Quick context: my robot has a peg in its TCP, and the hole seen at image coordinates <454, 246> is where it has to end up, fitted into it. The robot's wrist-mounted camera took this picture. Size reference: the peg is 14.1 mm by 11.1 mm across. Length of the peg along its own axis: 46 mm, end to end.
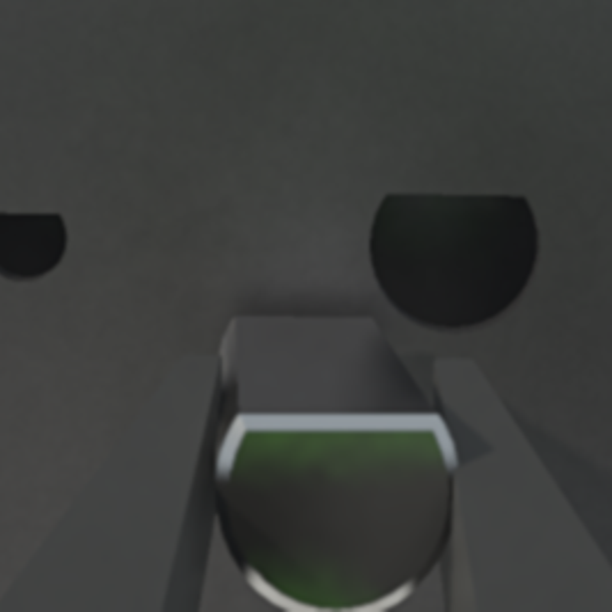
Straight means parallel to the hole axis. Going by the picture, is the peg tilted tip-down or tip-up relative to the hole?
tip-down

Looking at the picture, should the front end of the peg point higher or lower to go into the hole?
higher

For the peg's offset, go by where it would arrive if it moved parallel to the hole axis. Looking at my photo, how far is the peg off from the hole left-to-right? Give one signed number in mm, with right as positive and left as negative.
-13 mm

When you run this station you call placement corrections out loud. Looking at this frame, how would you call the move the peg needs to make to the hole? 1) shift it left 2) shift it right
2

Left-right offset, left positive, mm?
13 mm

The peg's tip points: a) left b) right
a

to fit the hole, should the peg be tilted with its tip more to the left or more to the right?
right

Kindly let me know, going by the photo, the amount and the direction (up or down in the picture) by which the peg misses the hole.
Down, 9 mm
